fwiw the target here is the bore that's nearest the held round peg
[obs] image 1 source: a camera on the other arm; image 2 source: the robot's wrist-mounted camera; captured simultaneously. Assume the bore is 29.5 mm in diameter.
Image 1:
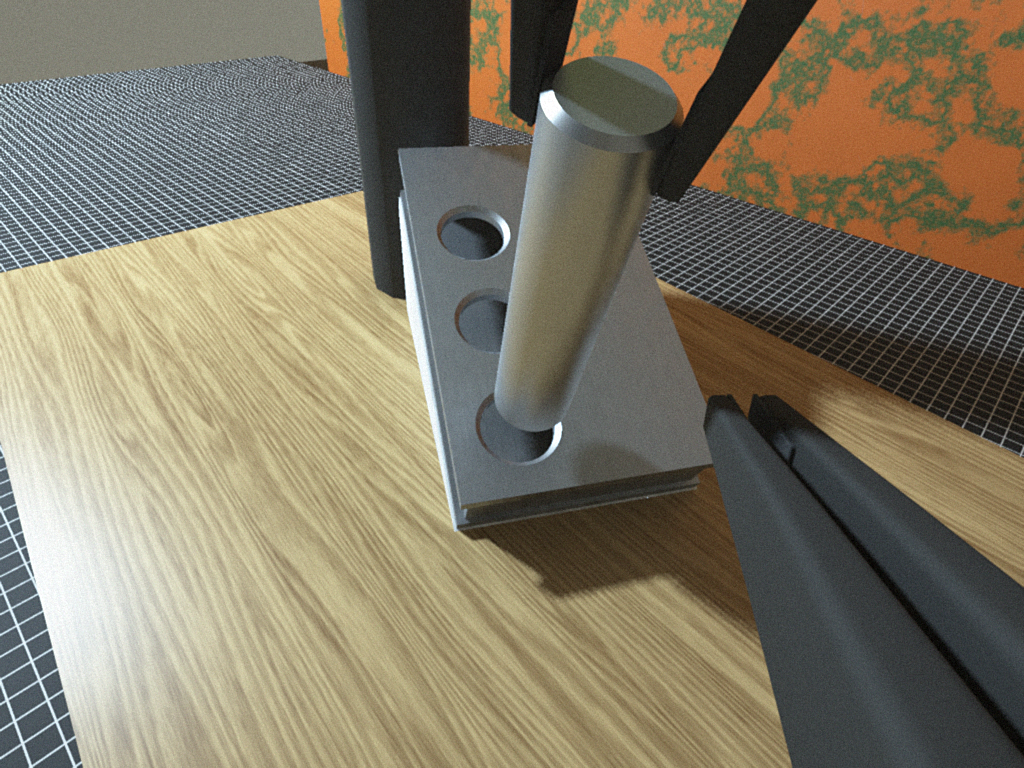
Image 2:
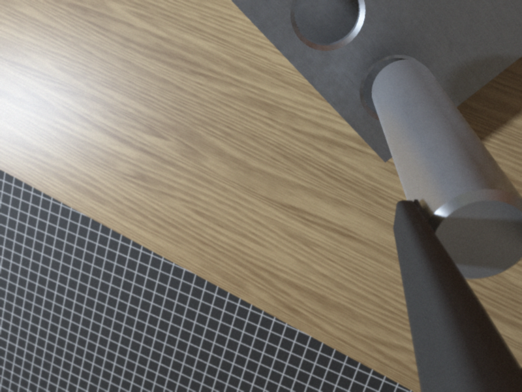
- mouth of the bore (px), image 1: (518, 424)
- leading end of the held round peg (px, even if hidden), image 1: (531, 399)
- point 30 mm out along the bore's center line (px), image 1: (531, 387)
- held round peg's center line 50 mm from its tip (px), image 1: (553, 319)
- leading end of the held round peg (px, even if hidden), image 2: (402, 88)
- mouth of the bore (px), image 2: (394, 89)
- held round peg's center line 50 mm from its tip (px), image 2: (424, 131)
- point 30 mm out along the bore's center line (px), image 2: (408, 111)
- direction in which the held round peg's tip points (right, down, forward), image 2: [0.07, -0.49, 0.87]
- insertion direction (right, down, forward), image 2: [0.03, -0.49, 0.87]
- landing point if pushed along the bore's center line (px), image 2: (396, 79)
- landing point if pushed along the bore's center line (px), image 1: (525, 415)
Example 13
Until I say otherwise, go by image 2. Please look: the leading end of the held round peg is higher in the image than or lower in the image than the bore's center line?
higher
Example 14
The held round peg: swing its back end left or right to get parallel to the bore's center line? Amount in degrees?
right, 2°
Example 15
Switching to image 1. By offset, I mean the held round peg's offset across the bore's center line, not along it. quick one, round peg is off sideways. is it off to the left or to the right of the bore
to the right
